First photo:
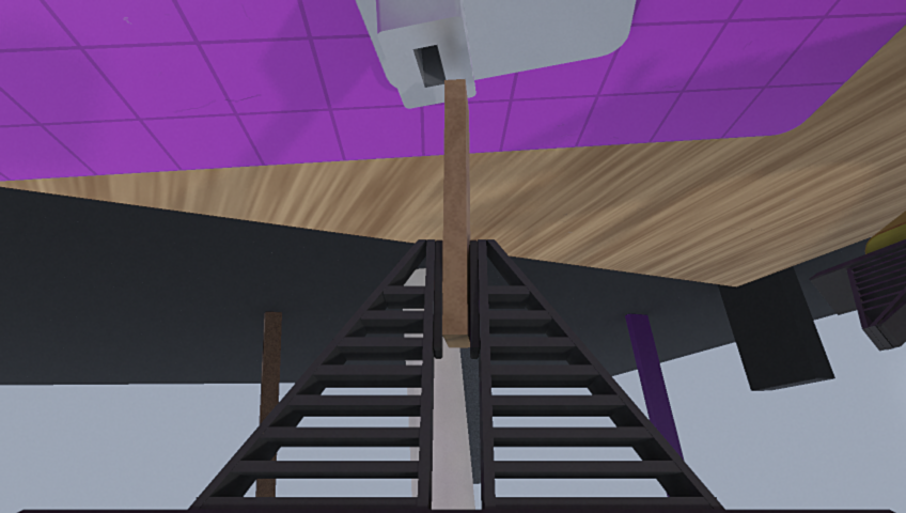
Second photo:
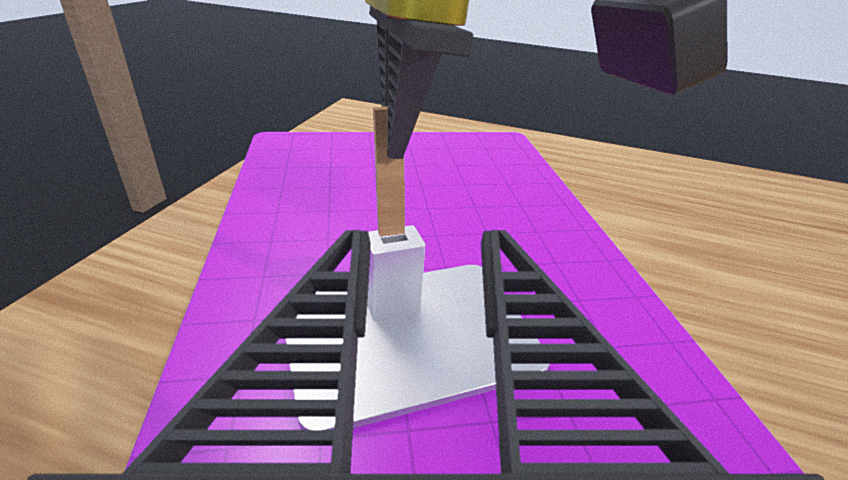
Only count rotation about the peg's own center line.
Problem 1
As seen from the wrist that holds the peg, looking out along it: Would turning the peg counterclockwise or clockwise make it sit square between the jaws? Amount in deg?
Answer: 5° clockwise
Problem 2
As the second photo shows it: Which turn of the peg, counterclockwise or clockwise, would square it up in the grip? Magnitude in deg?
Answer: 5° clockwise
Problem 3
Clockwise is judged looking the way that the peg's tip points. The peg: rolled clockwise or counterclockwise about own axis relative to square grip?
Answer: counterclockwise
